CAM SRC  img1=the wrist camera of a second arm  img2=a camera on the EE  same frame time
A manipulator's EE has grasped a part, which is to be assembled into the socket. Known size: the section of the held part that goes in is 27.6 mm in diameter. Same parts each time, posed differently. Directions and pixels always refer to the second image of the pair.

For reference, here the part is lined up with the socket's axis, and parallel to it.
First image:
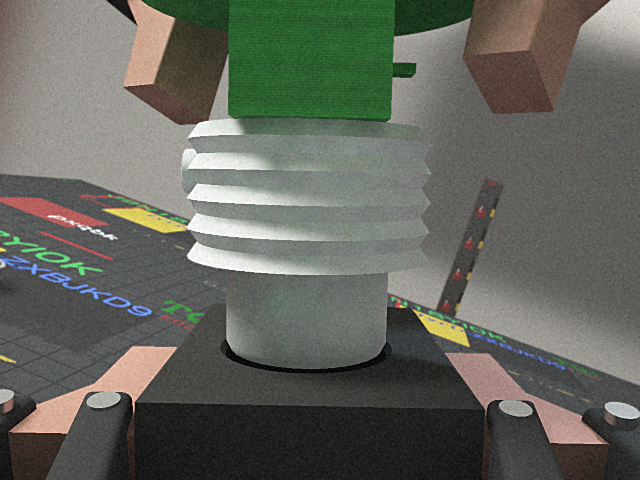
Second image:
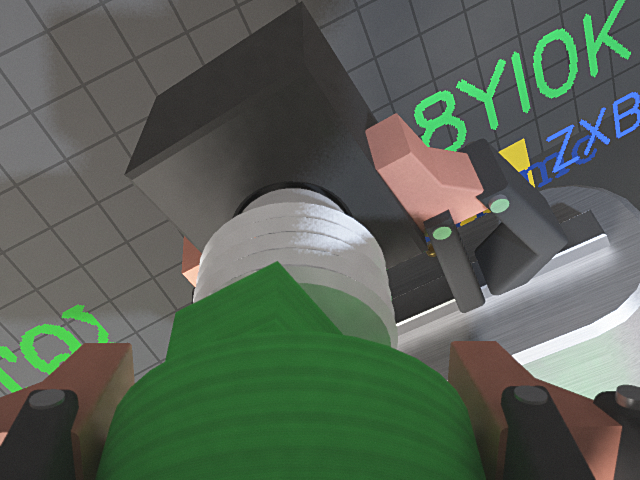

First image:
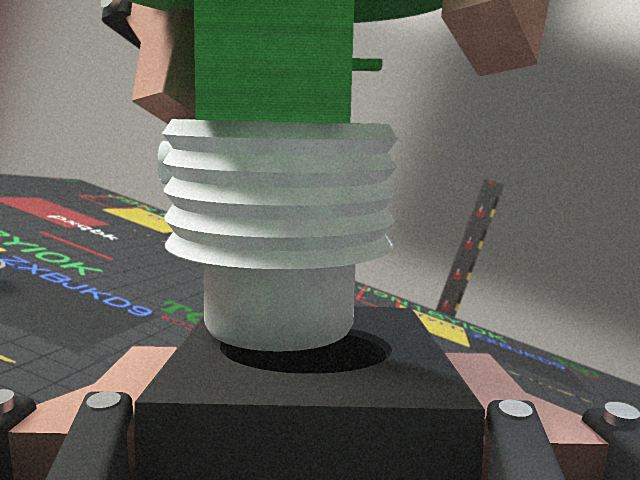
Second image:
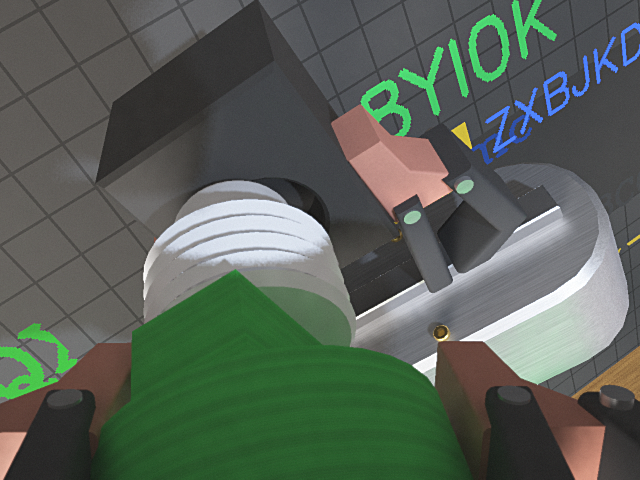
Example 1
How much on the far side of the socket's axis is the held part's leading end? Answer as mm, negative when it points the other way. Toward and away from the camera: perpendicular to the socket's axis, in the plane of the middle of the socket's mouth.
-3.9

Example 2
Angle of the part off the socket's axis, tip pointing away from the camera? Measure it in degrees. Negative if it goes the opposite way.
-4
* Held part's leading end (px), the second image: (234, 225)
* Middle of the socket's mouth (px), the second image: (269, 229)
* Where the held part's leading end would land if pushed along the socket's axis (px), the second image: (233, 221)
